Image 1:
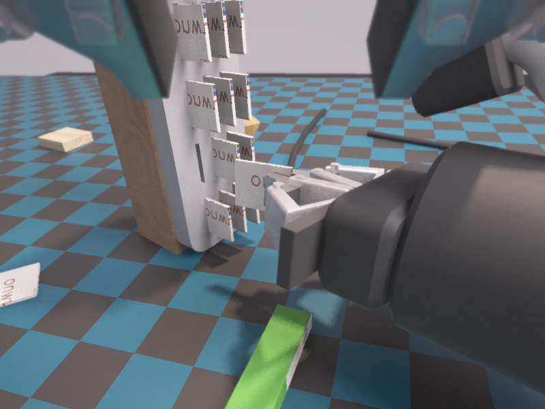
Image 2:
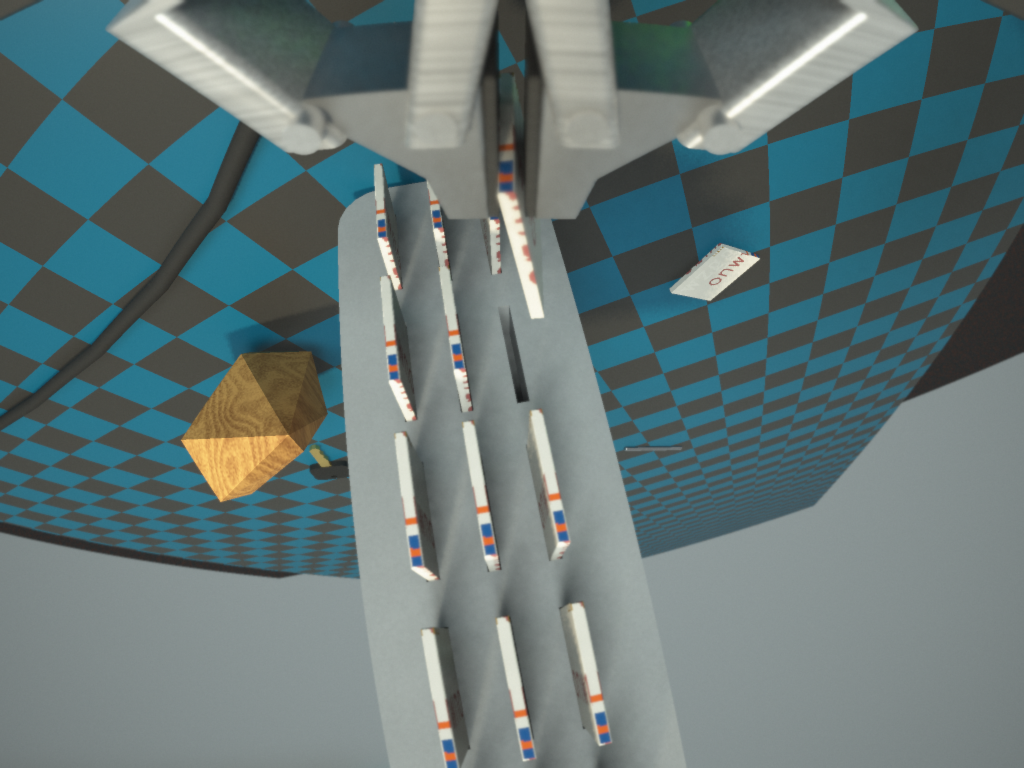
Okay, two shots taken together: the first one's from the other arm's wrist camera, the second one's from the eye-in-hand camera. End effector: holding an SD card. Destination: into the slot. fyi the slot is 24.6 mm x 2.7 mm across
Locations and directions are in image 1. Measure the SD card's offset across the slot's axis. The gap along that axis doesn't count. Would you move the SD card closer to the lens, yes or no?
No
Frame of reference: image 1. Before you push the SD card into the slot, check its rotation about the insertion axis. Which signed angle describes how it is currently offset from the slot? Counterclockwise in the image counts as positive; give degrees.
-10°
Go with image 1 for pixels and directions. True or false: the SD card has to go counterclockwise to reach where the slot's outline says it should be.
True.
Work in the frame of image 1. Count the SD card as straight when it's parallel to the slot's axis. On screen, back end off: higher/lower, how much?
Higher, 7°
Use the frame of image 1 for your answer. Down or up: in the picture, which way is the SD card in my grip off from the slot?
down
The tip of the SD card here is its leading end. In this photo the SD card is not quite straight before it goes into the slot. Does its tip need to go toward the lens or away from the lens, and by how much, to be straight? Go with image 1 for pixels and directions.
Away from the lens, 7°
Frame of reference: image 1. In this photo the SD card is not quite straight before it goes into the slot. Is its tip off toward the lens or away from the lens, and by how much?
Toward the lens, 7°
